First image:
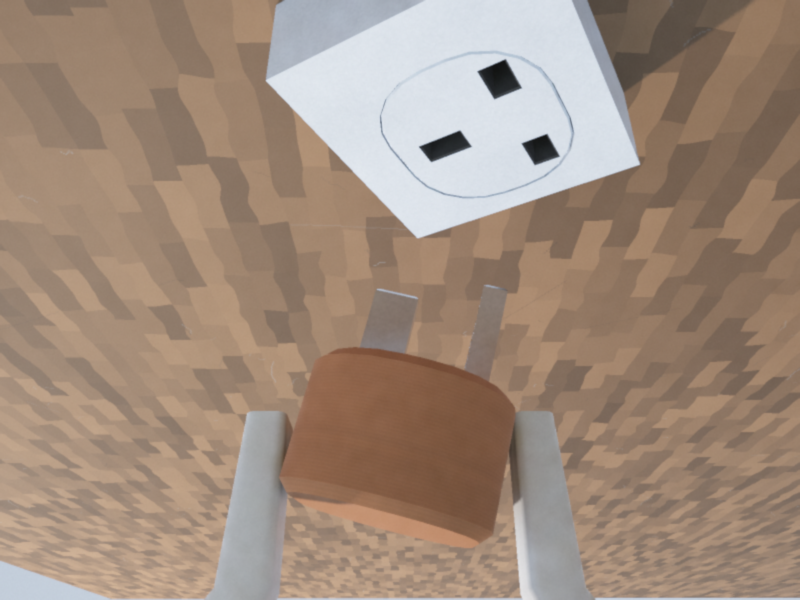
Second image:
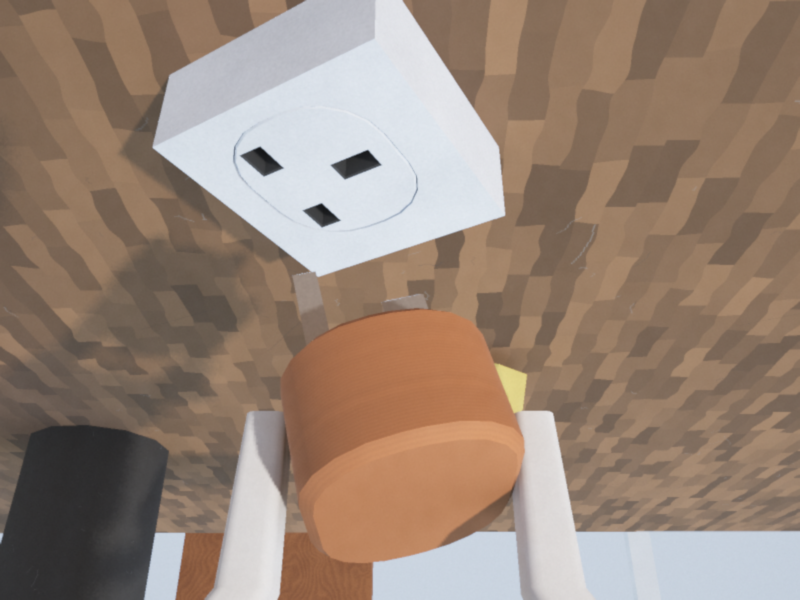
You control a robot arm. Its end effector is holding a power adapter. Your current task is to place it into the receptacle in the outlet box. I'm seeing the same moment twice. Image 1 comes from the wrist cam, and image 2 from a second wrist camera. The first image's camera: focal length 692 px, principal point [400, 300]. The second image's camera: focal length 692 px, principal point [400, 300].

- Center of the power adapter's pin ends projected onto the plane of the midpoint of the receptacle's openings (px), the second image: [367, 159]

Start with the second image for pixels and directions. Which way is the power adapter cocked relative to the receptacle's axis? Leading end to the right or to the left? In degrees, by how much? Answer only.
Left, 13°

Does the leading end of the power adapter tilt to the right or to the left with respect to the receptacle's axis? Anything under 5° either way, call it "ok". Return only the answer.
Left
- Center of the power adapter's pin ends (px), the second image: [363, 310]
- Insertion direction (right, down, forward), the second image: [0.00, -0.86, 0.50]
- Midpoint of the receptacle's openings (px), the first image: [478, 134]

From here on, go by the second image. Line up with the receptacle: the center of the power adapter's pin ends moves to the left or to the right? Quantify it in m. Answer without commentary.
Left, 0.009 m

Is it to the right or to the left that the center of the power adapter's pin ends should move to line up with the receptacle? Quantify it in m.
Left, 0.009 m
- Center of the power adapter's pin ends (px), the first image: [437, 304]
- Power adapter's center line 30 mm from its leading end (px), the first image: [397, 464]

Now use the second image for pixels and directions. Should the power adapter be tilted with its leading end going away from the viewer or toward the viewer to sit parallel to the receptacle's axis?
Toward

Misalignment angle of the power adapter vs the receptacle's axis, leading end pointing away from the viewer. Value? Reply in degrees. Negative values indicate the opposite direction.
+10

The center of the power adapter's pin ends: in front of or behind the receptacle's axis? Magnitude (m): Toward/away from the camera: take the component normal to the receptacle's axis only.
In front, 0.006 m

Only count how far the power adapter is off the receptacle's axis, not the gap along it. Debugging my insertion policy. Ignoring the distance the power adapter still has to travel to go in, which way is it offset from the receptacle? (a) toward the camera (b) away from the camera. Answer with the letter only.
a
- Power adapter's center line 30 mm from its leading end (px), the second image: [402, 453]
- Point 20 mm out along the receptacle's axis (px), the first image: [484, 212]

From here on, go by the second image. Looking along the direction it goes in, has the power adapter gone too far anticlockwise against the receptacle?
No

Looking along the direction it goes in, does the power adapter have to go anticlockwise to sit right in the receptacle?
Yes
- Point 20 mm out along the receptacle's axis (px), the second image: [322, 251]
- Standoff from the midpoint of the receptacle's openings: 0.037 m
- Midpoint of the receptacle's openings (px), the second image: [327, 176]
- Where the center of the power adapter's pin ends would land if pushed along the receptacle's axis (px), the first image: [432, 152]
